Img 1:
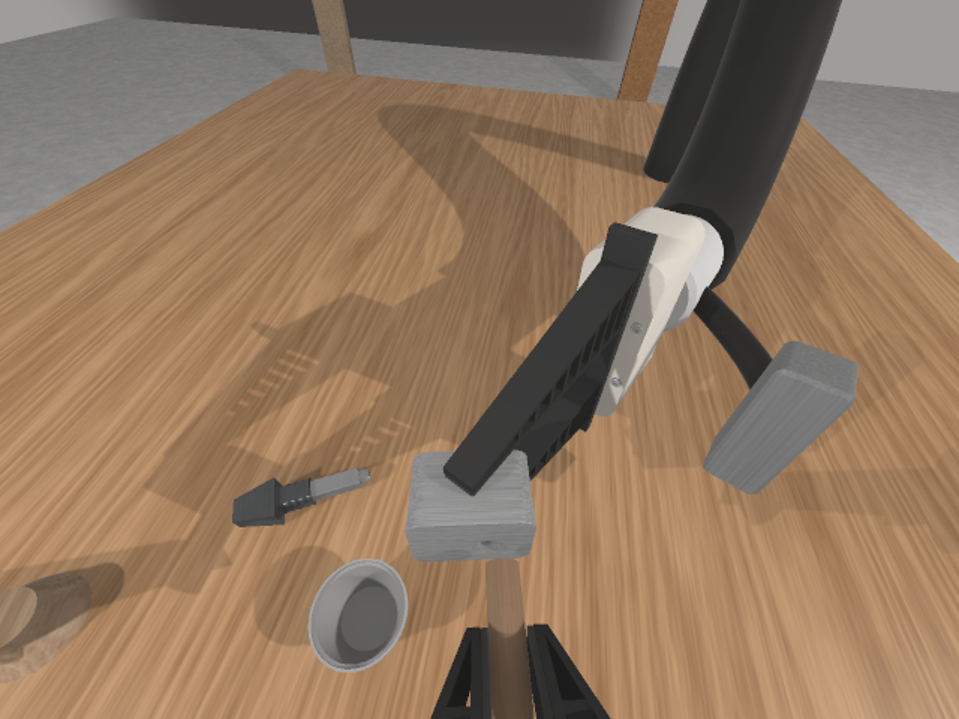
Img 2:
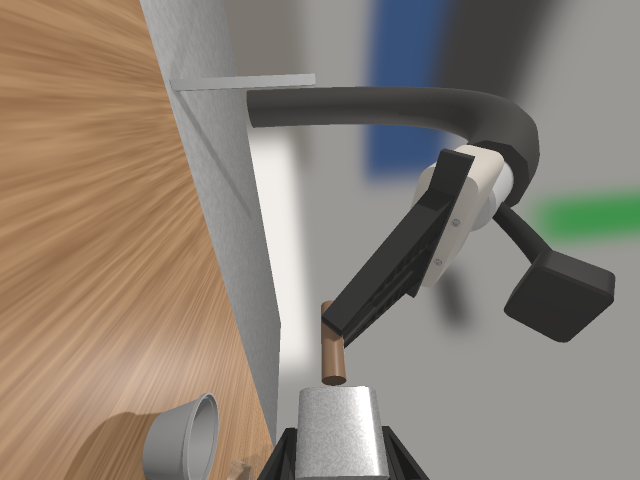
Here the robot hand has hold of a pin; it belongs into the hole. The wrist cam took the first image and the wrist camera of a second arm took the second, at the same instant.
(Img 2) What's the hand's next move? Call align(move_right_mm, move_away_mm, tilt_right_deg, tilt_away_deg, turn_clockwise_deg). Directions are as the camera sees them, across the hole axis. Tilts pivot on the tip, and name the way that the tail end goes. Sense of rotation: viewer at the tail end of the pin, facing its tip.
align(-2.4, 3.2, 0, 0, 0)
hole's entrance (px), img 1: (489, 547)
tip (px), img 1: (502, 564)
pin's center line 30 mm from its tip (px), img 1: (511, 699)
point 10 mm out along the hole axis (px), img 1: (491, 583)
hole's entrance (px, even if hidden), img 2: (328, 399)
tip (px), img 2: (334, 380)
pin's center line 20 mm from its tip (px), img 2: (332, 334)
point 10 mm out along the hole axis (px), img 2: (327, 373)
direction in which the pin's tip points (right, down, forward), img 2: [0.01, 0.66, -0.75]
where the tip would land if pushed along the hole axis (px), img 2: (334, 396)
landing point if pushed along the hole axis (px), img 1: (500, 544)
